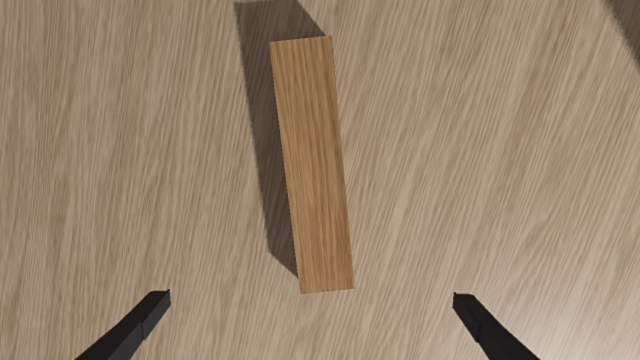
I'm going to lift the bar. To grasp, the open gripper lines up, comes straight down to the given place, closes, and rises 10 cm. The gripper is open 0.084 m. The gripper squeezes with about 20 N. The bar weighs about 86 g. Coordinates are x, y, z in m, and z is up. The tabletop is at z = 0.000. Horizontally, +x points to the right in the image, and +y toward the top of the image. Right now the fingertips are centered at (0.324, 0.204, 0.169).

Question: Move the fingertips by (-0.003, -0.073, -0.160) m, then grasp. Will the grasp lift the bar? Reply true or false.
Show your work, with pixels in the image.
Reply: Open fingertips: (255, 277) and (364, 278)
Their height above the table: 0.009 m
Way in: clear.
The fingers overlap it by 0.011 m from their tips.
Width at the pads: 0.040 m
Once gripped, the pads press on it head-on.
Weight: about 86 g
Center of mass: (314, 171), 0.084 m horizontally from the middle of where it's gripped
The pads can hold that.
Answer: true

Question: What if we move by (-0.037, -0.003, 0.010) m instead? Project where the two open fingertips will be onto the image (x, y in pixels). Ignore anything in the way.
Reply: (17, 326) and (330, 328)

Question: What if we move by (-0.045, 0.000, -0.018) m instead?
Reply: (59, 270) and (304, 273)
